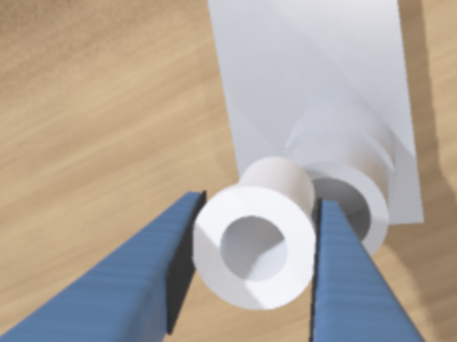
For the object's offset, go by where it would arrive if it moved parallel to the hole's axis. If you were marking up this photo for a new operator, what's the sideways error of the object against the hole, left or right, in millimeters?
Left, 12.8 mm

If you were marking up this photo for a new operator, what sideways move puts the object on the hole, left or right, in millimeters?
Right, 12.8 mm

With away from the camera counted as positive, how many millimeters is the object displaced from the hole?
-7.7 mm

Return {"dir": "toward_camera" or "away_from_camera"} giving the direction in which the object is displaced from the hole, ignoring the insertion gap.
{"dir": "toward_camera"}

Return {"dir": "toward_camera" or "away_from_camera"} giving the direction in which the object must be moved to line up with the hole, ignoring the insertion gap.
{"dir": "away_from_camera"}

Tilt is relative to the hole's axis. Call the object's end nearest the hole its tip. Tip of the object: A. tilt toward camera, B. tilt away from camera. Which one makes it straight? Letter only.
A

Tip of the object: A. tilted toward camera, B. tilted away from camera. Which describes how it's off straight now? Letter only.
B

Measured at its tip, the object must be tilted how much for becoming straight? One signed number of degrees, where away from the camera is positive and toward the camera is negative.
-6°
